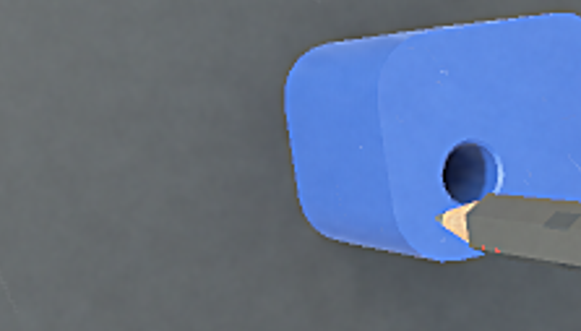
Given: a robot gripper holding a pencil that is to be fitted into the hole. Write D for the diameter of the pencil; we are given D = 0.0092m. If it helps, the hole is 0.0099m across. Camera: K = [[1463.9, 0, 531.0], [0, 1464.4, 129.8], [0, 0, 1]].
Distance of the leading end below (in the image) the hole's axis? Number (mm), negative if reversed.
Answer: 7.2

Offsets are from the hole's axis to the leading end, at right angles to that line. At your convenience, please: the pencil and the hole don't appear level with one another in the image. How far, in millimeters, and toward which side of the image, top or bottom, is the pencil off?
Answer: Toward the bottom, 7.2 mm

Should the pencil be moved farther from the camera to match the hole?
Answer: Yes

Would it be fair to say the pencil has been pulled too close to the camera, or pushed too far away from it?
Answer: pulled
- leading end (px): (438, 218)
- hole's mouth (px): (472, 174)
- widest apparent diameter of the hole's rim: 62 px
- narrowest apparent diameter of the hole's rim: 55 px
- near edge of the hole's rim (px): (444, 171)
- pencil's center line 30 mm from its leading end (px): (538, 231)
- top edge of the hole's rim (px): (475, 143)
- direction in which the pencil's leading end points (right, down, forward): [-0.49, -0.01, 0.87]
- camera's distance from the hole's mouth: 23.2 cm
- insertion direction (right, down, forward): [-0.49, -0.01, 0.87]
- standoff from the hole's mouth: 11.1 mm
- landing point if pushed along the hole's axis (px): (406, 213)
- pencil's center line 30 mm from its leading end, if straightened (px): (538, 232)
